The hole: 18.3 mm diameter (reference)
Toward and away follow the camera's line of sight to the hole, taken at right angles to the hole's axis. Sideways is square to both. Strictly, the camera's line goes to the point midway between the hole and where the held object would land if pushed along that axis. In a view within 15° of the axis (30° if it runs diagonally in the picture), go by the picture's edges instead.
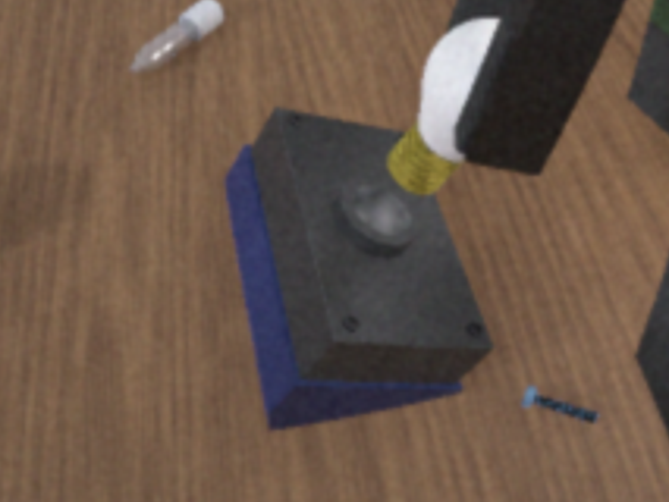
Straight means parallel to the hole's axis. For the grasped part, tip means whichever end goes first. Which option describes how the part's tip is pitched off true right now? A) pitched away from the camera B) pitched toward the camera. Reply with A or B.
A
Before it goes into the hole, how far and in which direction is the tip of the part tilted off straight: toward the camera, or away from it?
6° away from the camera
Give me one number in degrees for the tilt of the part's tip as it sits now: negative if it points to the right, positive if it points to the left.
+5°
